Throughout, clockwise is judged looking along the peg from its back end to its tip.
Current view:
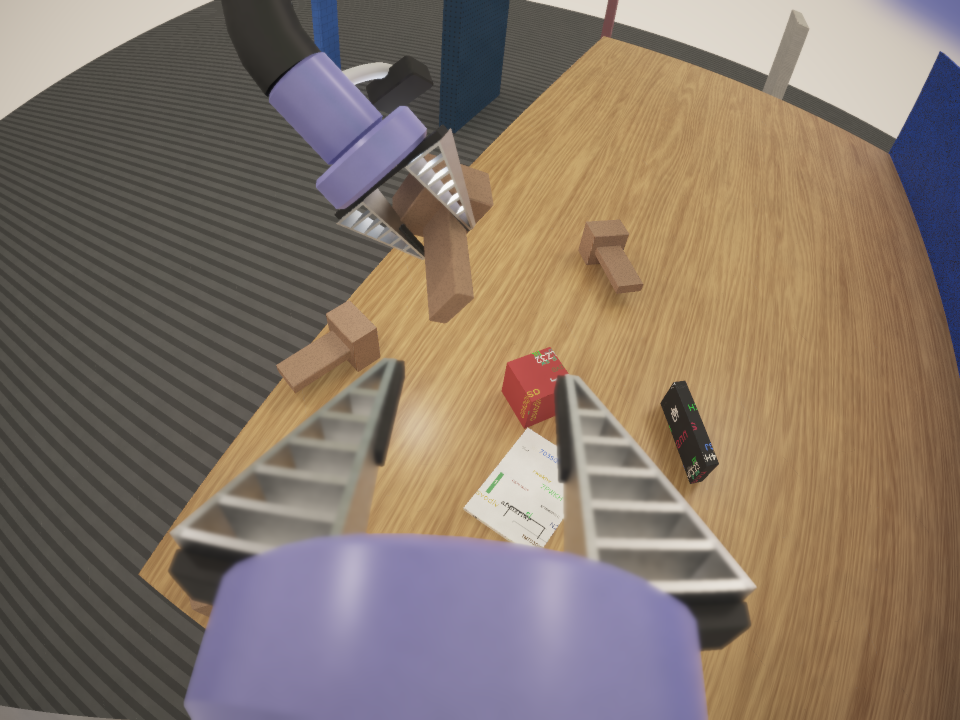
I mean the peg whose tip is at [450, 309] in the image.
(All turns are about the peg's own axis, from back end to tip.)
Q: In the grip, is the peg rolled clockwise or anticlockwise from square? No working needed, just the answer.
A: clockwise
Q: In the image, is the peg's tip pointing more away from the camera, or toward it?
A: toward
